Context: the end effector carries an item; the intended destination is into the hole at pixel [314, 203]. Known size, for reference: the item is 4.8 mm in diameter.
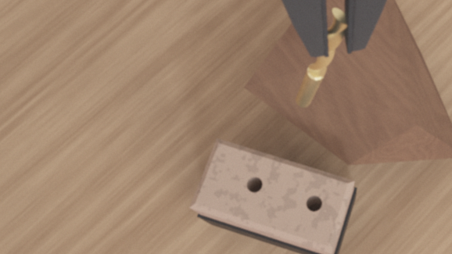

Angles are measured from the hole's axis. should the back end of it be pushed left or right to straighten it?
left
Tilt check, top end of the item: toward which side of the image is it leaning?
Right
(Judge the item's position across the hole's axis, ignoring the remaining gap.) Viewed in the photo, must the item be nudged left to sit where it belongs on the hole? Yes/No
No
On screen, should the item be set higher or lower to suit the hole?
lower
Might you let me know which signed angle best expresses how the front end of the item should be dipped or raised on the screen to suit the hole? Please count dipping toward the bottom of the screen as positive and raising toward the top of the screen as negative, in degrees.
+2.6°
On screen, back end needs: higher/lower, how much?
Higher, 2.6°
